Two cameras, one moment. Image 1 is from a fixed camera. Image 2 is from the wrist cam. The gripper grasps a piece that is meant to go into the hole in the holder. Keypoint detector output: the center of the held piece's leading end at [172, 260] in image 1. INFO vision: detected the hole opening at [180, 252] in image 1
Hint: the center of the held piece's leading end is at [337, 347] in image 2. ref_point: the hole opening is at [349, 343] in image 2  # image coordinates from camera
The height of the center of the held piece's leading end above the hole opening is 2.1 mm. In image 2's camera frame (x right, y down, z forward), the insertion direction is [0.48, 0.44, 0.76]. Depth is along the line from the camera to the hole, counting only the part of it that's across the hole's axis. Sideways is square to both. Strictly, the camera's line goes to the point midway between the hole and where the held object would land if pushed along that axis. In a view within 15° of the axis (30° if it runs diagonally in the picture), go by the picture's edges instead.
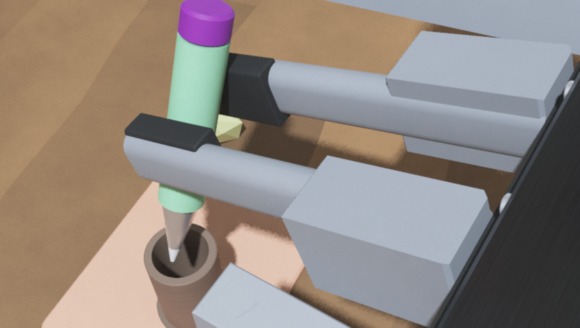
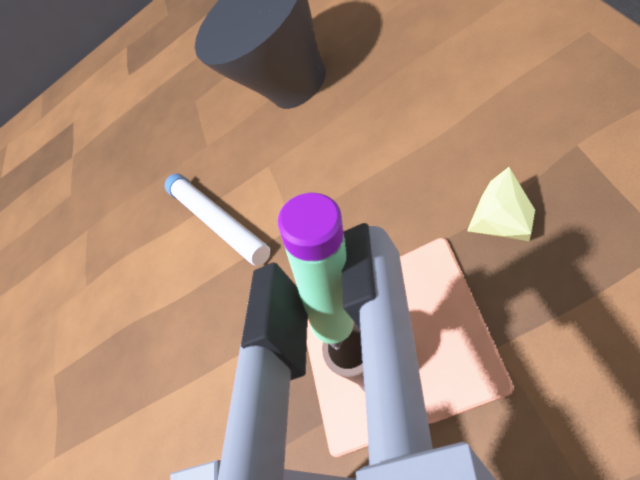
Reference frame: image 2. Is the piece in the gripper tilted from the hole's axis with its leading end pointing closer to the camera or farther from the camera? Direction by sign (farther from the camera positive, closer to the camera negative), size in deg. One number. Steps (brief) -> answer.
Leading end at [337, 347]
50 mm back along its center line: [325, 292]
If it were straight, that would be at [263, 304]
The difference has a component of 39.1 px closer to the camera
At about 2.57 px/mm, that's 39.1 / 2.57 = 15.2 mm
Its rear end leans asin(15.2 / 50) = 18° that way, so its leading end points farther from the camera
Answer: 18

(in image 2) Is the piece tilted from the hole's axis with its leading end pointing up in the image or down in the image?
Down

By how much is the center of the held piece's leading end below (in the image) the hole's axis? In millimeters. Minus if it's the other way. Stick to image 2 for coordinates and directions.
3.7

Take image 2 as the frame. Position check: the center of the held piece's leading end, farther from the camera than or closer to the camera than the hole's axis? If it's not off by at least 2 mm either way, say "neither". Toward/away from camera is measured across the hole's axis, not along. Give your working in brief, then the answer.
Image 2: leading end at [337, 347], hole at [349, 343]
Image 1: leading end at [172, 260], hole at [180, 252]
Let g be the gap along the axis, d the offset away from image 2's camera, and s the offset downward in image 2
s ≈ 3.7 mm
In image 2 it looks 3.3 mm out along the axis: 0.51 g + 0.86 d - 0.02 s = 3.3
In image 1 it looks -3.1 mm across the axis (right is positive): -0.99 d - 0.12 s = -3.1
Solving: g = 2.1 mm, d = 2.7 mm
Answer: Farther
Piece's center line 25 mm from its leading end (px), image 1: [181, 200]
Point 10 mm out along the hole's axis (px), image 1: [175, 236]
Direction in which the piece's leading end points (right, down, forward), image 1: [-0.19, 0.82, 0.54]
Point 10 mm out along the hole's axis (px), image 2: [338, 336]
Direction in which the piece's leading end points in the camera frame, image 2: [0.09, 0.52, 0.85]
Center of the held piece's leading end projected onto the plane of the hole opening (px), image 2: [339, 349]
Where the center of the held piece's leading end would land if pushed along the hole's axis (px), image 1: [173, 263]
